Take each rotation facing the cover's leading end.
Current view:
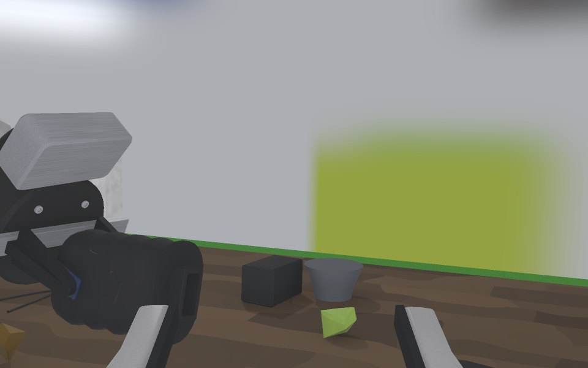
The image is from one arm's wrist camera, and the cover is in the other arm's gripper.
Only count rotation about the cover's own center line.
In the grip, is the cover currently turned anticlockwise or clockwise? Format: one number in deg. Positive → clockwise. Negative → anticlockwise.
13

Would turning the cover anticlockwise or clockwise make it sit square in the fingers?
Anticlockwise
